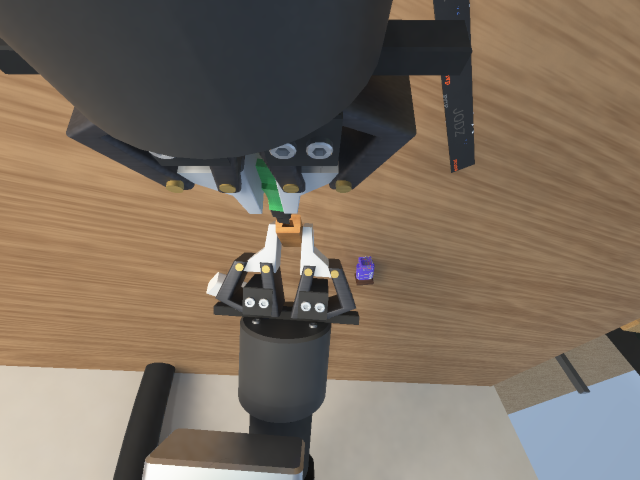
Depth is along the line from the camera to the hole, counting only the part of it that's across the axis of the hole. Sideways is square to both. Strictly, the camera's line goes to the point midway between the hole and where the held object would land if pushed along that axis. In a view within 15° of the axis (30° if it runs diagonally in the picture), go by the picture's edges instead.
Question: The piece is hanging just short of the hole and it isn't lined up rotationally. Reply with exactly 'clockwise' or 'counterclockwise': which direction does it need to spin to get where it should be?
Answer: counterclockwise
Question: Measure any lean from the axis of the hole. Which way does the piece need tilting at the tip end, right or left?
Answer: Right
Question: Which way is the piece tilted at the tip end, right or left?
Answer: Left
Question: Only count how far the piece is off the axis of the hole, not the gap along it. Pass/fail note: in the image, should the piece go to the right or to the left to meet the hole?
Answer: To the right
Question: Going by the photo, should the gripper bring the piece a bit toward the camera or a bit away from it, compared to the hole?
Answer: A bit away from the camera, 2 mm.
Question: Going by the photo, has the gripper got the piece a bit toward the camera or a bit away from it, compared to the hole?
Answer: A bit toward the camera, 2 mm.
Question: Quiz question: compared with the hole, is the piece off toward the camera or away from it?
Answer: Toward it
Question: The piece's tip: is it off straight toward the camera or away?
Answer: Toward, by 1.8°.
